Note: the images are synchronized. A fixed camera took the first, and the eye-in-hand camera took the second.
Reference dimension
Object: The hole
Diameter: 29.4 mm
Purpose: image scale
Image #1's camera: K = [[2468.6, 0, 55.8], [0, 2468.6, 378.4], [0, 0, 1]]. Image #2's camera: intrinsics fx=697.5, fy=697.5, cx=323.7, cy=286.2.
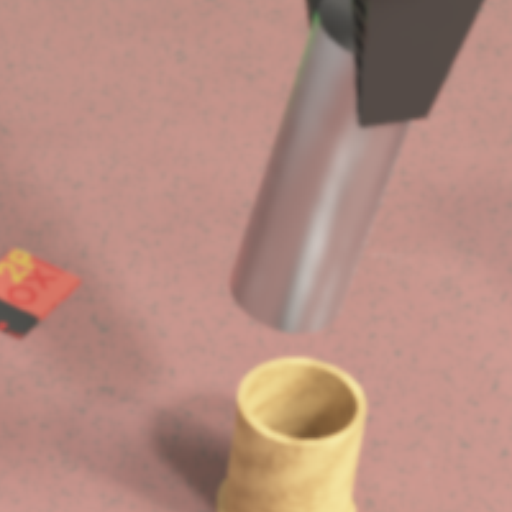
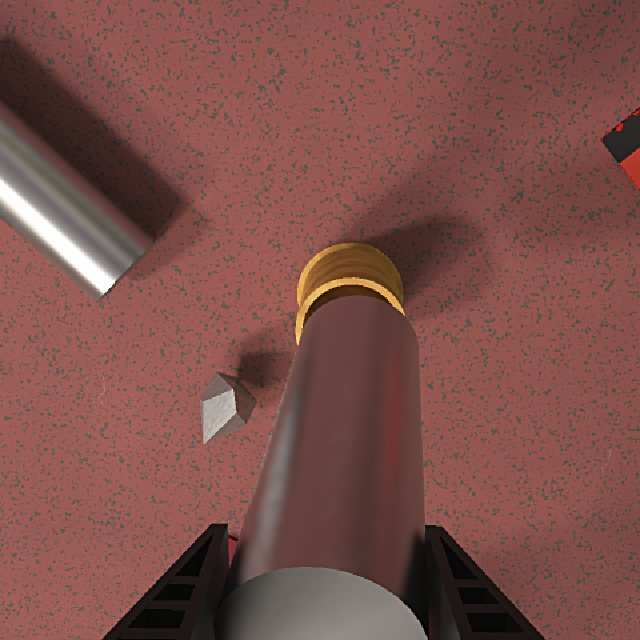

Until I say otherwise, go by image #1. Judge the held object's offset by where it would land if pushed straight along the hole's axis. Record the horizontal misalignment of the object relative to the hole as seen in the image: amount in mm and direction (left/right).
8 mm left

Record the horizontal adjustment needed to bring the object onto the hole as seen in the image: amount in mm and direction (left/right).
8 mm right

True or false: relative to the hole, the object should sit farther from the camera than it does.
True

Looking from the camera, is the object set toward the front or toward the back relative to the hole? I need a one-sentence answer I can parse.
It is set toward the front.

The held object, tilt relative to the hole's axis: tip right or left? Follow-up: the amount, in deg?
Left, 8.4°

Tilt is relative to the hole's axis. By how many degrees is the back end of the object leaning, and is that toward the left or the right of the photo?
8.4°, toward the right.

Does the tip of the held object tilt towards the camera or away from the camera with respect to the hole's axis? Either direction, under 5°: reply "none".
none

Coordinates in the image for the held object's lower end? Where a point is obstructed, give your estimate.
[285, 292]

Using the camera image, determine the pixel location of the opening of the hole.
[302, 401]

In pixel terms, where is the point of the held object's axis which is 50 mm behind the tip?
[338, 141]

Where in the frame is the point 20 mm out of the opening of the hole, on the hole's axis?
[311, 344]

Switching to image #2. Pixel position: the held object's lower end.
[358, 350]

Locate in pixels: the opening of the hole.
[351, 331]

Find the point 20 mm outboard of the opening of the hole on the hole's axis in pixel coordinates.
[351, 356]

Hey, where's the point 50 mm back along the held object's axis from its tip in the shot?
[341, 482]

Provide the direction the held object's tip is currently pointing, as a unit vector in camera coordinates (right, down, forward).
[0.11, -0.39, 0.92]

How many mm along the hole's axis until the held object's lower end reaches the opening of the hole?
38 mm

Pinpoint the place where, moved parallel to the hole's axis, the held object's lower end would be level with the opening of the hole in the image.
[356, 304]

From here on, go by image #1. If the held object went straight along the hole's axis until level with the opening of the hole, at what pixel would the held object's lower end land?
[269, 402]

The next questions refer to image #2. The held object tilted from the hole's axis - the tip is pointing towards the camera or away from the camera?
Towards
